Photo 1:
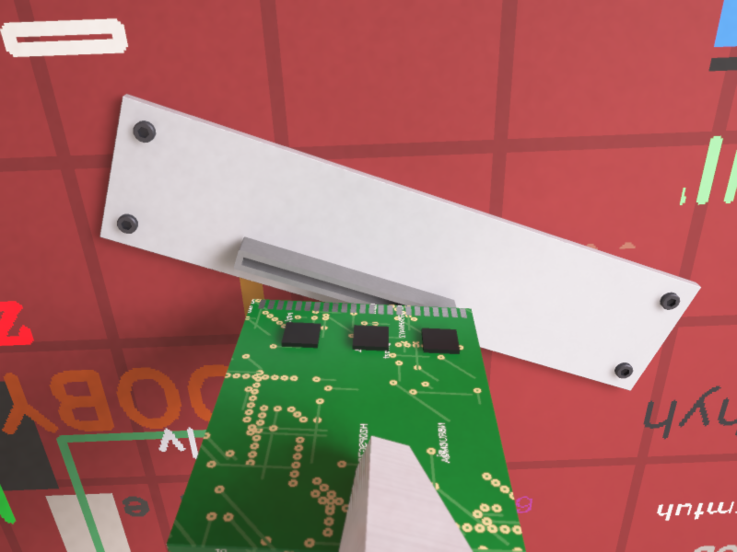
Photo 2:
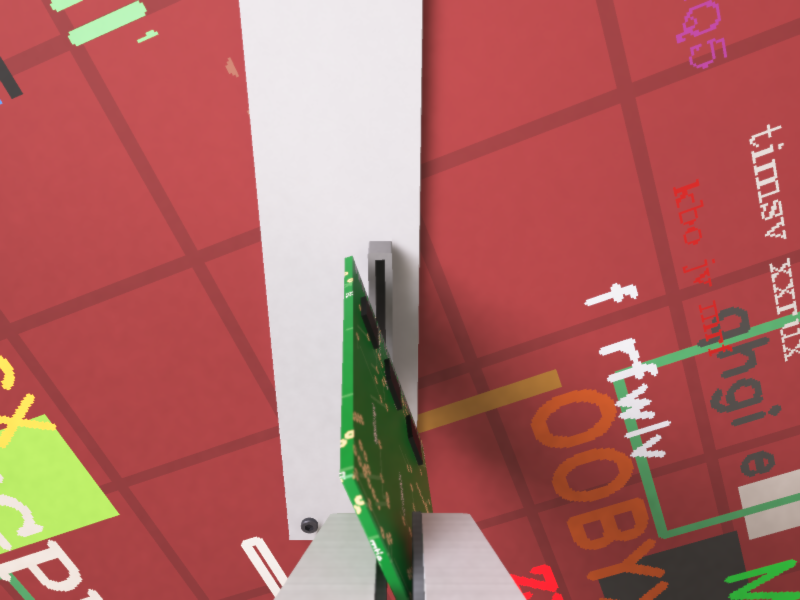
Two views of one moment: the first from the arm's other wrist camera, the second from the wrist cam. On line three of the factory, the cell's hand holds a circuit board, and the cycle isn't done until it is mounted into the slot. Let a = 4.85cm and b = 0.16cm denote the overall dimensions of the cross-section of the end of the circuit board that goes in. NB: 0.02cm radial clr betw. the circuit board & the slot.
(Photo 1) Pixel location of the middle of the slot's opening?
[349, 292]
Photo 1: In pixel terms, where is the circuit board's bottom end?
[361, 306]
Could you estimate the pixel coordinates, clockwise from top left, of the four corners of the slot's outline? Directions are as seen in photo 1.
[244, 257], [451, 318], [447, 325], [241, 265]
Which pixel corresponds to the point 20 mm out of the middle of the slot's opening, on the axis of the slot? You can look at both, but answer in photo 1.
[348, 342]
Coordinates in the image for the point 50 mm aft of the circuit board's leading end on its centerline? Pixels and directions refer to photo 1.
[351, 485]
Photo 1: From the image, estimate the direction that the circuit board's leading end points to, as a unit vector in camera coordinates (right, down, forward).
[0.02, -0.50, 0.87]
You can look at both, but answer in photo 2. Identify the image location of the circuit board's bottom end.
[386, 357]
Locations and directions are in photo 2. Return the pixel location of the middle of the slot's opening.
[381, 366]
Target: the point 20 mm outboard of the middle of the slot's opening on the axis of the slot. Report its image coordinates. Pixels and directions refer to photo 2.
[380, 421]
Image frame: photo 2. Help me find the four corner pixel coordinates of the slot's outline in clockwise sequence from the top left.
[374, 260], [385, 260], [387, 457], [378, 457]
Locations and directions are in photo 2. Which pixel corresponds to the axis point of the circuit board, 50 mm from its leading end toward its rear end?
[403, 543]
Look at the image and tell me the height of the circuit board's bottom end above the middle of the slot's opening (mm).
2.3 mm
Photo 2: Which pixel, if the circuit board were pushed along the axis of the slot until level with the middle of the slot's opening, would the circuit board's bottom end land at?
[386, 352]
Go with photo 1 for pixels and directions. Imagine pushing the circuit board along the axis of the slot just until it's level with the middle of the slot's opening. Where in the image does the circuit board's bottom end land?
[361, 301]
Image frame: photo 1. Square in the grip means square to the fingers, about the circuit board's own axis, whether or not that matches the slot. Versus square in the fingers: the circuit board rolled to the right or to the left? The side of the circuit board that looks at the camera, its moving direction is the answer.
left
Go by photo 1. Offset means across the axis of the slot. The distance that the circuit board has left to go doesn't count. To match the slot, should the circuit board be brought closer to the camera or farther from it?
Closer
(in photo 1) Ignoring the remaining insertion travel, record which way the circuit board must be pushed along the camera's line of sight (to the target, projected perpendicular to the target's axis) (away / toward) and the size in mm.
Toward, 2.2 mm
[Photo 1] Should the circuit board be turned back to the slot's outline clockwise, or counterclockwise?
clockwise
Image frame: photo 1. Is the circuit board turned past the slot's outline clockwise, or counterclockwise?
counterclockwise
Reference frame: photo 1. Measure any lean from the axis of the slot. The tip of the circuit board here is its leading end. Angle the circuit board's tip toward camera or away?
away
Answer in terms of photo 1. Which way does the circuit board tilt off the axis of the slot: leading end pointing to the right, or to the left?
right
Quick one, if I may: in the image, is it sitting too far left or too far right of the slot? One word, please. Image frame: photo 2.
right
